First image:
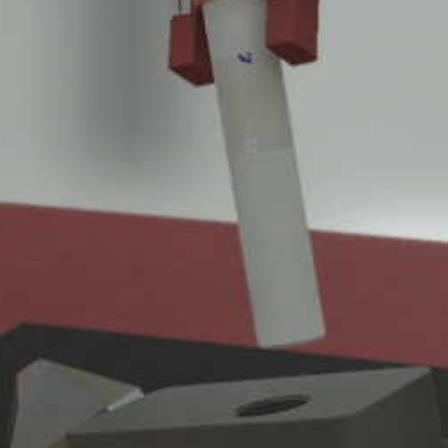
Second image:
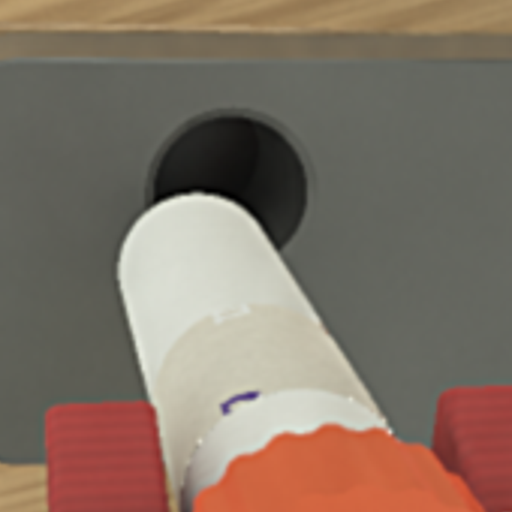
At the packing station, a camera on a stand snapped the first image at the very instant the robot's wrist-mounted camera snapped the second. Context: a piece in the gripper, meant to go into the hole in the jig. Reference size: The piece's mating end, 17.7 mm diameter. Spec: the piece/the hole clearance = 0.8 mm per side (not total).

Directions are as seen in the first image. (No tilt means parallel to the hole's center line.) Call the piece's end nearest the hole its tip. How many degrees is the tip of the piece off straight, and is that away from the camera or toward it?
3°, toward the camera
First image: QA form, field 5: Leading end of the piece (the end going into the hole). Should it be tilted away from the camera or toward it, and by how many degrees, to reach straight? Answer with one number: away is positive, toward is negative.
3°
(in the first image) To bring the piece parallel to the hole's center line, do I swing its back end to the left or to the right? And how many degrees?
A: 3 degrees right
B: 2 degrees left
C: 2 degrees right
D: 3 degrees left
B
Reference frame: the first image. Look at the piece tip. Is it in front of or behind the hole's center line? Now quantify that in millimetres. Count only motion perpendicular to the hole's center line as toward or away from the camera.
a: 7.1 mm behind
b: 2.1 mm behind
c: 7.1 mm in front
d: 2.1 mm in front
b
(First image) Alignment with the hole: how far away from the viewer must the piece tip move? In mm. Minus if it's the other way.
-2.1
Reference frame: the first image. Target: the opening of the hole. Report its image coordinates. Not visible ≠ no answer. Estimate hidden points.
[271, 405]
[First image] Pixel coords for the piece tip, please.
[292, 342]
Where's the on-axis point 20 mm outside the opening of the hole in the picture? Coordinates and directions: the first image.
[256, 330]
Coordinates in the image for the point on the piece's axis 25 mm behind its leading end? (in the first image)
[276, 247]
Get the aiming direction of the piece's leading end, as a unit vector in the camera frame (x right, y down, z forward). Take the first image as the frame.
[0.16, 0.98, 0.08]
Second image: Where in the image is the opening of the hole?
[231, 194]
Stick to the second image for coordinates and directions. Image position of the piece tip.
[194, 267]
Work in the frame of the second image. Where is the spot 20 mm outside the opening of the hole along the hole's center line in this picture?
[253, 220]
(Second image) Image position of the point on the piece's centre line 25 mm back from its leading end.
[220, 325]
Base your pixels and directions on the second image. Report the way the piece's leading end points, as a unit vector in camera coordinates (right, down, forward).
[-0.08, -0.22, 0.97]
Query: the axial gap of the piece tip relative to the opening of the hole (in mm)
14.8
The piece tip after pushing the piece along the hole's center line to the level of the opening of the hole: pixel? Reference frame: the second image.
[182, 245]
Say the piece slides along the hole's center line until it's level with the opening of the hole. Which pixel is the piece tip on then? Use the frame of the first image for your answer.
[302, 397]
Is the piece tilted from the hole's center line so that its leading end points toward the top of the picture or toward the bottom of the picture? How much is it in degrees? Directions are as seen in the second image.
3 degrees up
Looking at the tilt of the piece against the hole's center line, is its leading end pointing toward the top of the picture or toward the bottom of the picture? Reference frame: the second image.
up
